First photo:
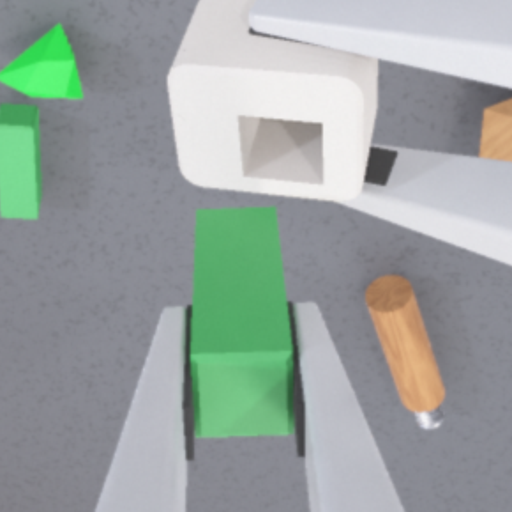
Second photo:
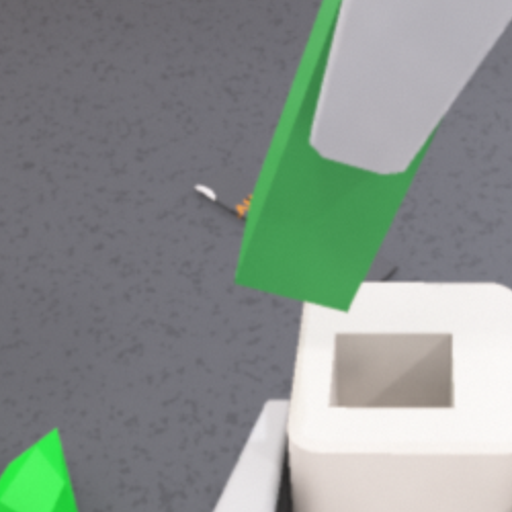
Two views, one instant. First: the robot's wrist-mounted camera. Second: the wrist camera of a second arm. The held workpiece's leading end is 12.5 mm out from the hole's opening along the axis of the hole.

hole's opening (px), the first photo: (281, 150)
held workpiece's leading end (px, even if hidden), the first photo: (237, 240)
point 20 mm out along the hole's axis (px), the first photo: (260, 227)
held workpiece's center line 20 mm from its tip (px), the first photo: (239, 296)
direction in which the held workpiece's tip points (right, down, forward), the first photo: [0.01, -0.38, 0.92]
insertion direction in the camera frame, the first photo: [0.24, -0.66, 0.71]
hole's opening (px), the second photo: (392, 368)
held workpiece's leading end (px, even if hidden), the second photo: (295, 260)
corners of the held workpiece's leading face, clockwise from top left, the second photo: (254, 212), (347, 237), (338, 310), (240, 284)
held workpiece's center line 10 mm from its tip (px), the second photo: (317, 209)
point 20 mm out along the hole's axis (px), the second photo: (391, 239)
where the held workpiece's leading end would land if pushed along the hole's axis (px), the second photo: (300, 337)
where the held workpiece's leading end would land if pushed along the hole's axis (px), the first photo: (250, 194)

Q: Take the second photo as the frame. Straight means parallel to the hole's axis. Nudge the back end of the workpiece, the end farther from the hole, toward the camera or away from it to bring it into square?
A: Away from it

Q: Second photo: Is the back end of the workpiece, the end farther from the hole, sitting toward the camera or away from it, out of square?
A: Toward the camera

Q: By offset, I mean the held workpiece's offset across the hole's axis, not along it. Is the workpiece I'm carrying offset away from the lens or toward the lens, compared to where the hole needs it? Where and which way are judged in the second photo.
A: It's offset away from the lens.

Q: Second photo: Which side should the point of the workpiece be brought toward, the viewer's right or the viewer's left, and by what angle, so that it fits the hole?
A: The viewer's right, 18°

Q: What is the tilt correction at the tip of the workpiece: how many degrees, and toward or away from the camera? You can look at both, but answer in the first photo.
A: 23° toward the camera
